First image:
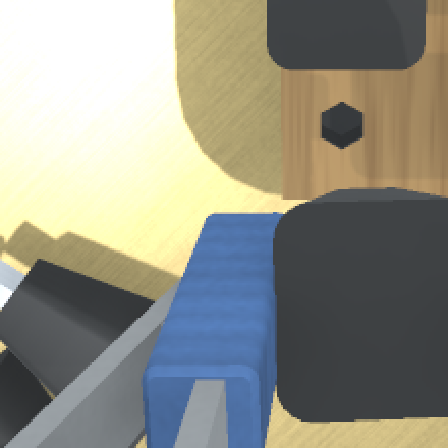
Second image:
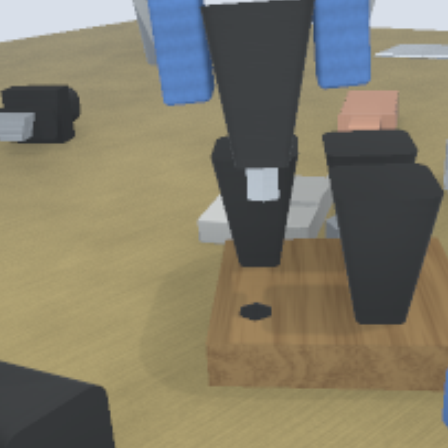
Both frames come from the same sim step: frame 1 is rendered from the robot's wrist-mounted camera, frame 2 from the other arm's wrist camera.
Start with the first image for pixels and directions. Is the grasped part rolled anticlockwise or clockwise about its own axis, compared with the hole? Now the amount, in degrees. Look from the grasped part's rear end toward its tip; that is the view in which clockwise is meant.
anticlockwise, 1°

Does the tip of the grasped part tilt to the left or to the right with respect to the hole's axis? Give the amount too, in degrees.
left, 1°

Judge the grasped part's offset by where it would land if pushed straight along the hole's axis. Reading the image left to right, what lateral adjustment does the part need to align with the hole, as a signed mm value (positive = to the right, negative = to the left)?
-2 mm

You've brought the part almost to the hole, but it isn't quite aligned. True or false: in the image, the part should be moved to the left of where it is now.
True

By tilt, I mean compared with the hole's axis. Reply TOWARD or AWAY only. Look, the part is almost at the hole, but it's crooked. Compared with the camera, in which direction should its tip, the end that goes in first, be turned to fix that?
TOWARD

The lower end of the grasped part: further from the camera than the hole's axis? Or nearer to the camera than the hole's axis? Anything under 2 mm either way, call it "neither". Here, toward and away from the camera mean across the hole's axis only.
further

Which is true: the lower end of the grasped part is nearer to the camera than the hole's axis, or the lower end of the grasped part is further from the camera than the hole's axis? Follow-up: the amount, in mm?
further, 4 mm
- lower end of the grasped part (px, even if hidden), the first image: (365, 216)
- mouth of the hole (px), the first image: (342, 125)
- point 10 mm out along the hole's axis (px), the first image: (343, 148)
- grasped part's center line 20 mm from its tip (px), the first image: (375, 270)
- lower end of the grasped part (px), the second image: (263, 197)
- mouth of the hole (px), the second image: (255, 311)
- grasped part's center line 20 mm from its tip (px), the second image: (259, 74)
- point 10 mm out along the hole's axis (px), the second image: (253, 262)
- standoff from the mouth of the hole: 24 mm
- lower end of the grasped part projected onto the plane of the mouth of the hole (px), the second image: (267, 321)
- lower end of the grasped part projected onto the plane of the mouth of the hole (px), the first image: (358, 149)

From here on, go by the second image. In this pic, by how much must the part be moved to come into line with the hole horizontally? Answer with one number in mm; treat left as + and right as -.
+2 mm

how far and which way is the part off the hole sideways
2 mm right

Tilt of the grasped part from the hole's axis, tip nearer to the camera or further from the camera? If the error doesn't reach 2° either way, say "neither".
nearer

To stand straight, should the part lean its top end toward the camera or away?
toward
